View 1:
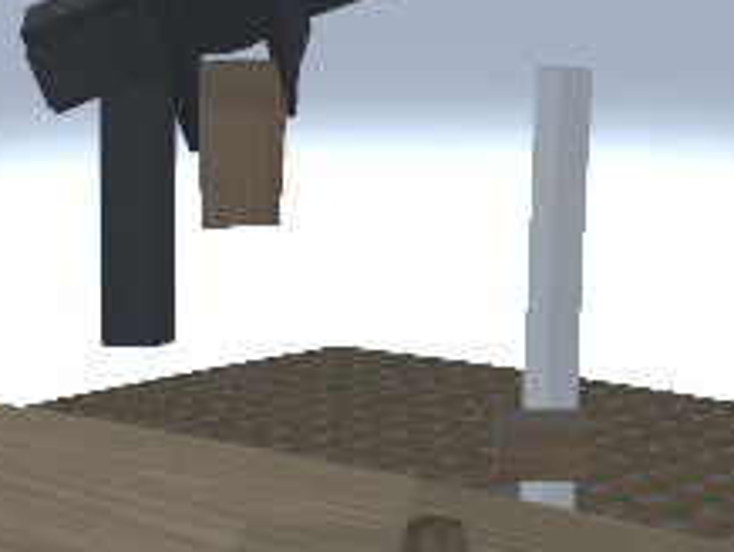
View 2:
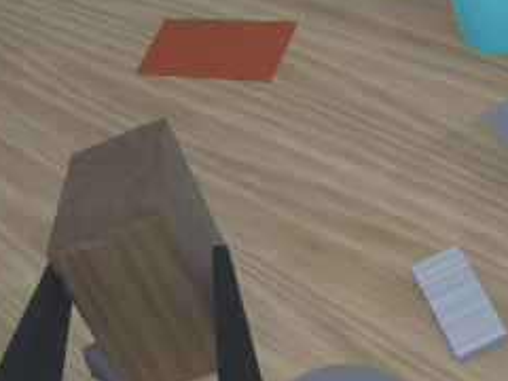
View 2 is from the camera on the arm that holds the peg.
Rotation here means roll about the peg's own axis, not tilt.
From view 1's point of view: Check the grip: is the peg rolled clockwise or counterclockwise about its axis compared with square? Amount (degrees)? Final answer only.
Clockwise, 21 deg
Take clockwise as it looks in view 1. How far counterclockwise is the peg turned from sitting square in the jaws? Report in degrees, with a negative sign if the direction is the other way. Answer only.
-21
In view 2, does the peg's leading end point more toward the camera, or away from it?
Away
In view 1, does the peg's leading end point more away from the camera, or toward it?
Toward
